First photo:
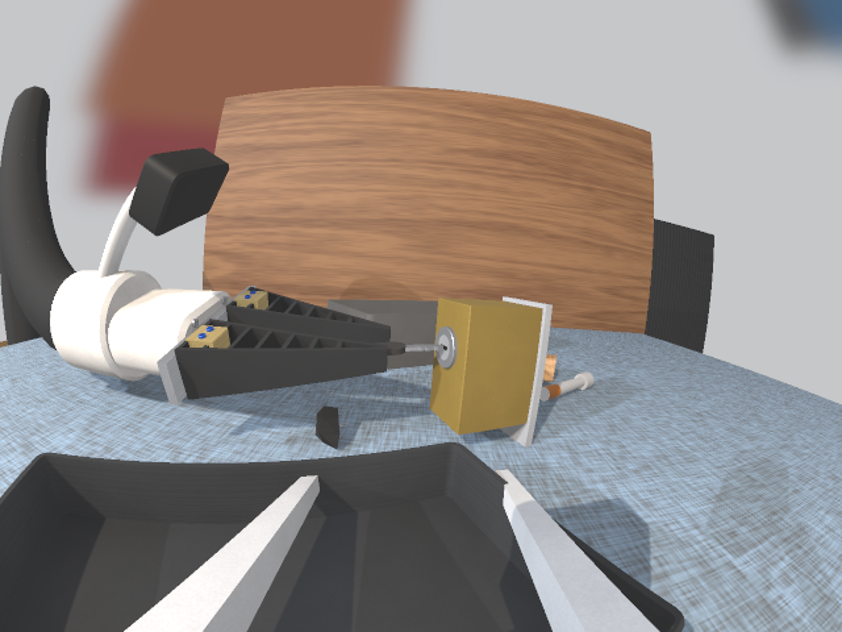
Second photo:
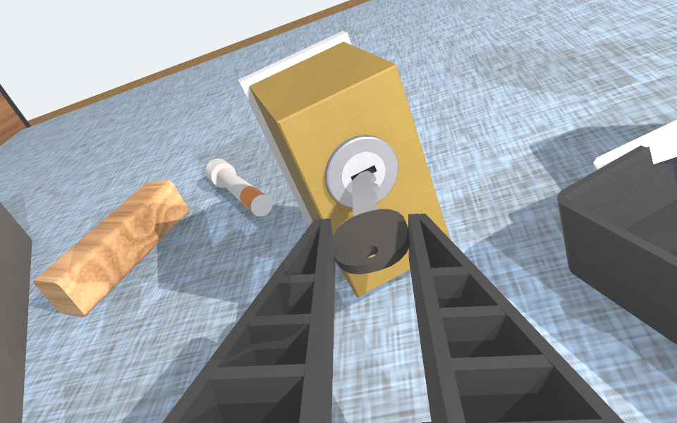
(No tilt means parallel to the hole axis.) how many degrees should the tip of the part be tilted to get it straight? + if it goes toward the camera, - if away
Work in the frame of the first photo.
-21°
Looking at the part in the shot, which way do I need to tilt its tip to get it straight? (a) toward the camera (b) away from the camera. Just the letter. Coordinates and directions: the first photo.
b
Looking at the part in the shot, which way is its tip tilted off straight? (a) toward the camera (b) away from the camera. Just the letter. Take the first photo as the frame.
a
